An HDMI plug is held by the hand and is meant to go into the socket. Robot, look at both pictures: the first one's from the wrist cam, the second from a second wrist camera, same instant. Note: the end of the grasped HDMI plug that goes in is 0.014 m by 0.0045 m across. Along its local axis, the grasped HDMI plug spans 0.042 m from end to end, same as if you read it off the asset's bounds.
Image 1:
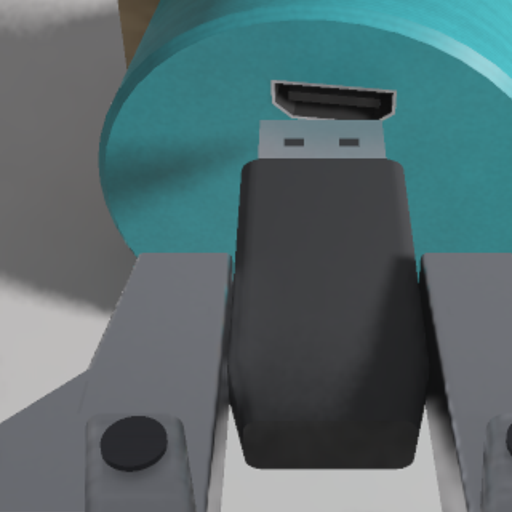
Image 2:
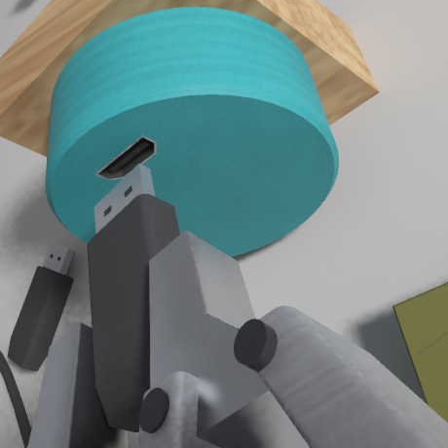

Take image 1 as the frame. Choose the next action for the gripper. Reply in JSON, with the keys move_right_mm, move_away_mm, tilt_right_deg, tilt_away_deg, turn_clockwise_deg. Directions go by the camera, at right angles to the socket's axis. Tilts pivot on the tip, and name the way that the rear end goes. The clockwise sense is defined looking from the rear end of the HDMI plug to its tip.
{"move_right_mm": 0.8, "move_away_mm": 0.7, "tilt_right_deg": -8, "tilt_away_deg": 3, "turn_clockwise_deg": 0}
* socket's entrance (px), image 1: [333, 103]
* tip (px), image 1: [320, 134]
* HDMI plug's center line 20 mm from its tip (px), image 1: [324, 258]
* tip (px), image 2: [125, 189]
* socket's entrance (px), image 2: [129, 160]
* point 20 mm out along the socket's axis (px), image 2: [133, 249]
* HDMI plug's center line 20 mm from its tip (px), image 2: [136, 276]
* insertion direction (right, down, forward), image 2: [-0.06, -0.71, 0.70]
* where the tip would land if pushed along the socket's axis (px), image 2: [123, 160]
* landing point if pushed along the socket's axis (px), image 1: [327, 98]
